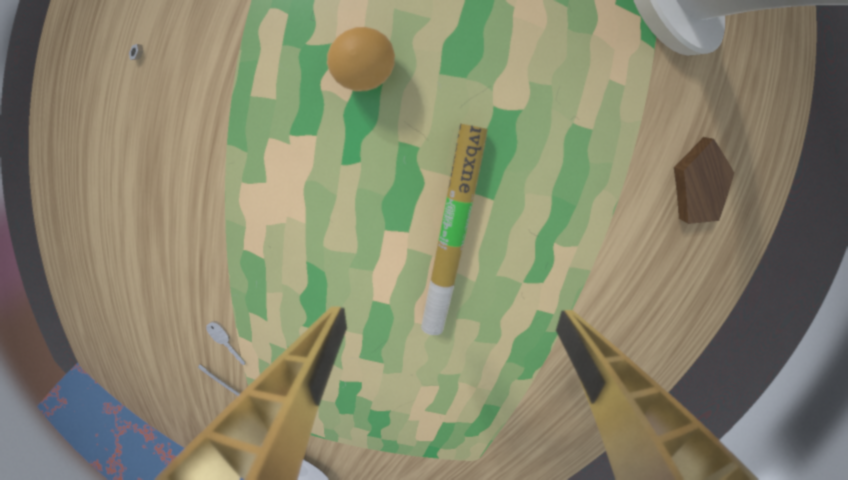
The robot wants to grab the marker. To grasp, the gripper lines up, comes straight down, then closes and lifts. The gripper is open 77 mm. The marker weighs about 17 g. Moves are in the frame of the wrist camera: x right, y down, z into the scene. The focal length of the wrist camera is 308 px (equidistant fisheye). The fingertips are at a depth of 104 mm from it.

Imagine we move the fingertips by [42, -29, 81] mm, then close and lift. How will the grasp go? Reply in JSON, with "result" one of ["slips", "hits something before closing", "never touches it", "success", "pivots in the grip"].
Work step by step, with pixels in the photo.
Open fingertips: [448, 237] and [565, 240]
Their height above the table: 12 mm
Way in: a finger hits the marker at [447, 246].
Answer: {"result": "hits something before closing"}

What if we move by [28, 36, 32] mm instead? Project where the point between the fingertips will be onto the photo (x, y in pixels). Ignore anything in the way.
[504, 373]

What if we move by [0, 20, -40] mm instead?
[468, 438]

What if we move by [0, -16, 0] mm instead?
[456, 277]

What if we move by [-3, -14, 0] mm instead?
[446, 282]

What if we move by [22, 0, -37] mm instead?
[557, 356]

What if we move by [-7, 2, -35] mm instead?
[440, 368]

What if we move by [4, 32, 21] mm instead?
[458, 377]

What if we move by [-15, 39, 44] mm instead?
[416, 372]
